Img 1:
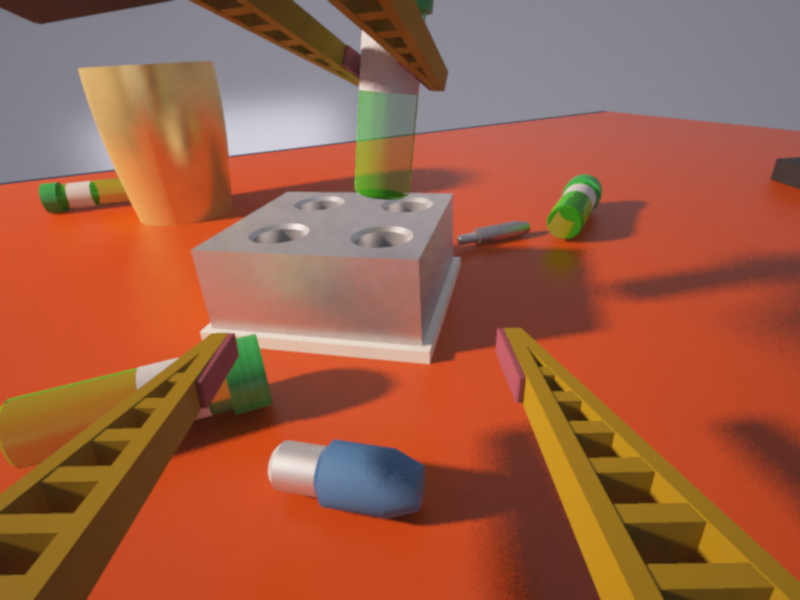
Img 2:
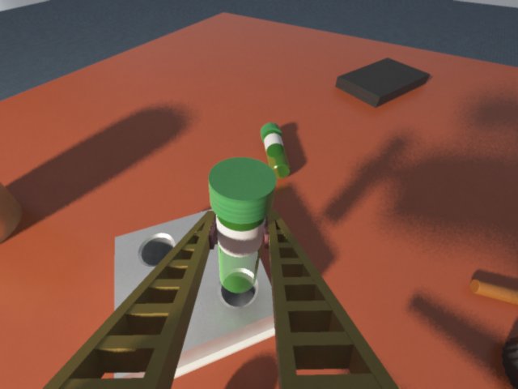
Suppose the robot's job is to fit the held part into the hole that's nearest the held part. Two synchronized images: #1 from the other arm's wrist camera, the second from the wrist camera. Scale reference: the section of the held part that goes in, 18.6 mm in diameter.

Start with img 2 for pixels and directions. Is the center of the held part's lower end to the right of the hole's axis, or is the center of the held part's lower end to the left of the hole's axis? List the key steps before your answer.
Tip at (238, 276), hole at (238, 287)
Gap along the axis ≈ 15.3 mm
Pushed straight in, it lands at (240, 286)
Its miss has a component of 2.3 px right
Scale that way ≈ 1.83 px/mm
Offset = 2.3 / 1.83 = 1.3 mm
So: right
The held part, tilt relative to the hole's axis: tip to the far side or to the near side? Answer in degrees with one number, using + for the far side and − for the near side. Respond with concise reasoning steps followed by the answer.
If it were straight, the held part would be seen about 22° from end-on
It's seen about 28° from end-on
Its back end leans 28 - 22 = 6° to the far side, so its tip points to the near side
So: -6
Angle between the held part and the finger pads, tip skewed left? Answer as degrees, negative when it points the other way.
5
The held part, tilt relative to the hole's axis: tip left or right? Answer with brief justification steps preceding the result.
Tip at (238, 276)
50 mm back along its center line: (241, 208)
If it were straight, that would be at (228, 220)
The difference has a component of 15.8 px right
At about 2.79 px/mm, that's 15.8 / 2.79 = 5.7 mm
Its back end leans asin(5.7 / 50) = 7° that way, so its tip points left
So: left
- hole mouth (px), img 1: (381, 236)
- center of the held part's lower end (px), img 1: (382, 194)
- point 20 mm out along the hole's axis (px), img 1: (377, 180)
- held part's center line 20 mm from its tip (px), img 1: (386, 132)
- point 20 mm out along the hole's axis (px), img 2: (235, 272)
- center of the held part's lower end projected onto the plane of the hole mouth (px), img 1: (385, 236)
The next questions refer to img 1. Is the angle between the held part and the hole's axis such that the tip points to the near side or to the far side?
near side
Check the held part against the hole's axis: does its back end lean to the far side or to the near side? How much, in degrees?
2 degrees to the far side
